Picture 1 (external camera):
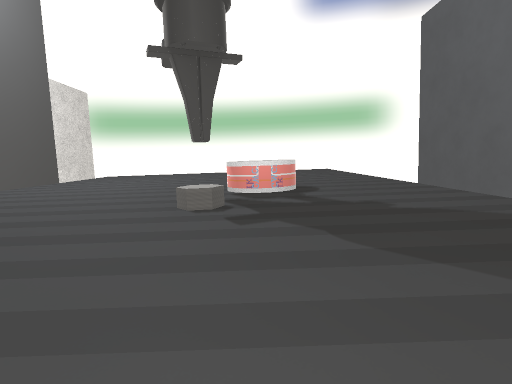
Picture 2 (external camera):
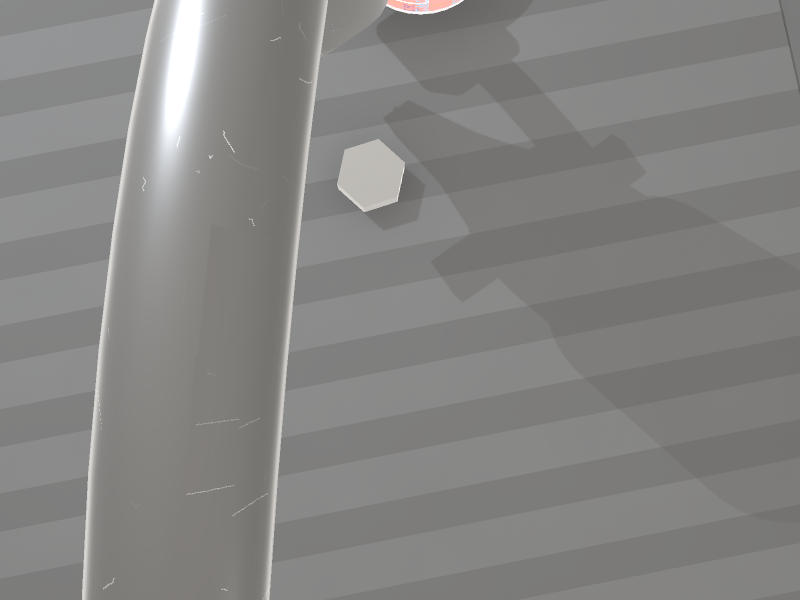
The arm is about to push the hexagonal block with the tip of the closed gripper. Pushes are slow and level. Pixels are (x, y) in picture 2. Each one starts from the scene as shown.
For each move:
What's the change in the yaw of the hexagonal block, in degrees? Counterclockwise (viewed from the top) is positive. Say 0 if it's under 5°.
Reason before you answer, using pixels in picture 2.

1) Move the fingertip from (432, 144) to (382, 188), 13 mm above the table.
Center of mass: (371, 175)
Looking along the push, its line passes 10 mm left of the center of mass.
Pushing on the left turns it clockwise.
Answer: -36

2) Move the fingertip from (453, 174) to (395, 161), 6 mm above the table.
Center of mass: (371, 175)
Looking along the push, its line passes 11 mm right of the center of mass.
Pushing on the right turns it counterclockwise.
Answer: 24

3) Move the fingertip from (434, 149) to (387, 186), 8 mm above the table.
Center of mass: (371, 175)
Looking along the push, its line passes 10 mm left of the center of mass.
Pushing on the left turns it clockwise.
Answer: -30

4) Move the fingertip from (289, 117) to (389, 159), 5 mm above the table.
Center of mass: (371, 175)
Looking along the push, its line passes 13 mm left of the center of mass.
Pushing on the left turns it clockwise.
Answer: -35

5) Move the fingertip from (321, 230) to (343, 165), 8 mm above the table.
Center of mass: (371, 175)
Looking along the push, its line passes 17 mm left of the center of mass.
Pushing on the left turns it clockwise.
Answer: -42

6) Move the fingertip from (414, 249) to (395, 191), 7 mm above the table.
Center of mass: (371, 175)
Looking along the push, its line passes 10 mm right of the center of mass.
Pushing on the right turns it counterclockwise.
Answer: 16

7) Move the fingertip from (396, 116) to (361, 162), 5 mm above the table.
Center of mass: (371, 175)
Looking along the push, its line passes 10 mm right of the center of mass.
Pushing on the right turns it counterclockwise.
Answer: 35

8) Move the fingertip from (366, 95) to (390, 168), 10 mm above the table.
Center of mass: (371, 175)
Looking along the push, its line passes 11 mm left of the center of mass.
Pushing on the left turns it clockwise.
Answer: -29
